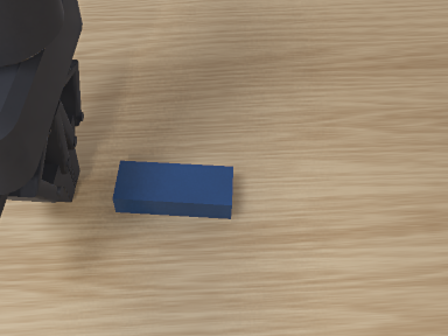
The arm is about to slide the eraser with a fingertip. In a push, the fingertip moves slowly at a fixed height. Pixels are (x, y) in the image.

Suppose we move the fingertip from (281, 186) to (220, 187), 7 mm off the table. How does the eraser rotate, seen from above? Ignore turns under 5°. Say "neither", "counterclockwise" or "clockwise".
neither

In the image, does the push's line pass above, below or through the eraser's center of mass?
Through it
